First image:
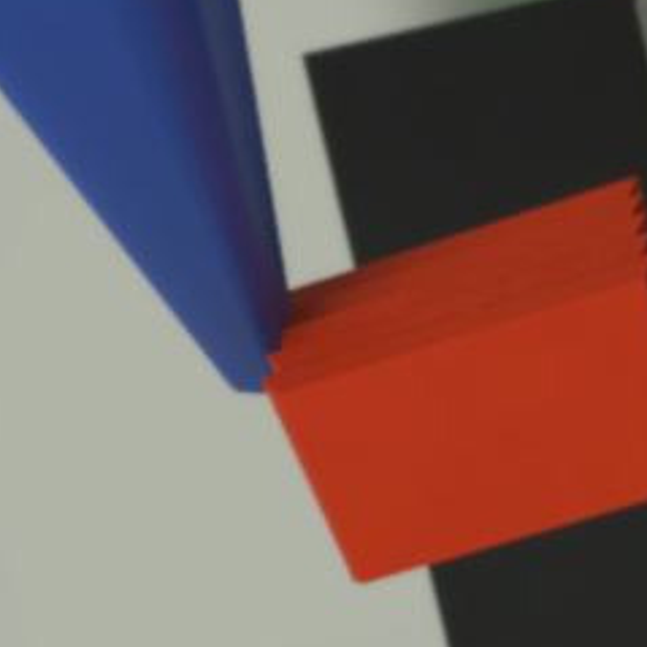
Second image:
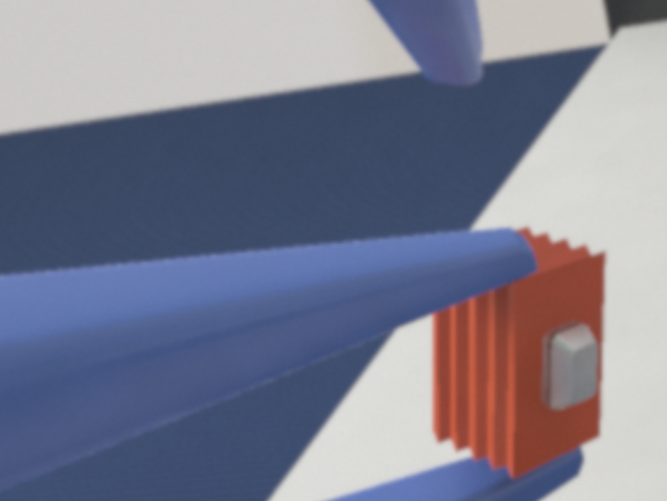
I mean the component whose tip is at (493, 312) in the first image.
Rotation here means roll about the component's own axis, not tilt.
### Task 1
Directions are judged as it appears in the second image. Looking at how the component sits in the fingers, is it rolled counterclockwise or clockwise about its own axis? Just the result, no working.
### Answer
clockwise
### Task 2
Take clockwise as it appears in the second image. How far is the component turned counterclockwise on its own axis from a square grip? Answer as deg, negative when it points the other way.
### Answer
-17.9
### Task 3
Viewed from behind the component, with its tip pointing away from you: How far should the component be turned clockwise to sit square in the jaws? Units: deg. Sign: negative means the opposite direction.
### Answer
17.9
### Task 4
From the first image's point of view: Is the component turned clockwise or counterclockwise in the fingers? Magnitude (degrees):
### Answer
17.9 deg counterclockwise
